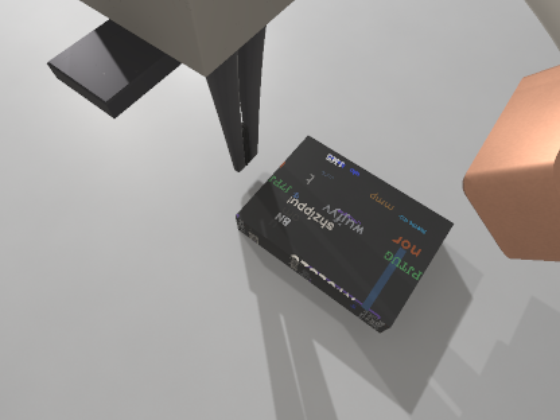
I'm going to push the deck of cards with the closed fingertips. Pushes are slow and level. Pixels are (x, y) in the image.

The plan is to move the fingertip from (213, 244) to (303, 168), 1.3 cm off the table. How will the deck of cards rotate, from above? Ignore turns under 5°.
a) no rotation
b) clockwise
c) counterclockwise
b
